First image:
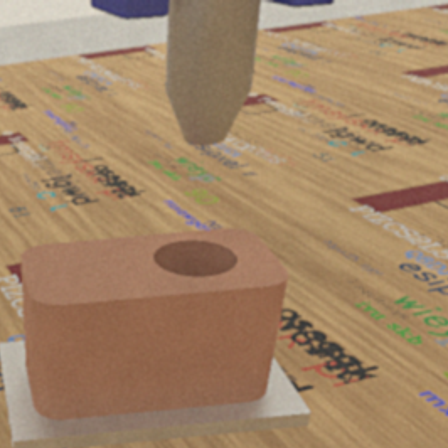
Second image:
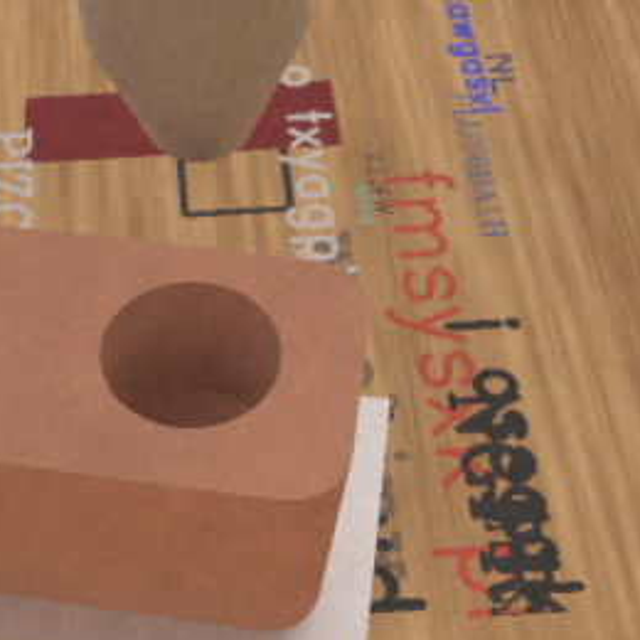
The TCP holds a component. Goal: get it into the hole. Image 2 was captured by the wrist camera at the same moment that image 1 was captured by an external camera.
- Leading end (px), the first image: [204, 138]
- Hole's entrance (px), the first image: [194, 257]
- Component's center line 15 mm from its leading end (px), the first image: [209, 73]
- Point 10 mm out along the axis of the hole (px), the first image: [198, 221]
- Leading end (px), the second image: [200, 124]
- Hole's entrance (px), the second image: [190, 352]
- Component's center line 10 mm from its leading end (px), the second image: [196, 31]
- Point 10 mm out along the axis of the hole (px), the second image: [190, 294]
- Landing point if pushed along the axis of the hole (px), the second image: [198, 331]
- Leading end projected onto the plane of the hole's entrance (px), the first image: [193, 252]
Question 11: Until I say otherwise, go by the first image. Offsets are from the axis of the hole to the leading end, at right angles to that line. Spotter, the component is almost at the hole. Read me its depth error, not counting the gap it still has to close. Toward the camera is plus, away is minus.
-3 mm
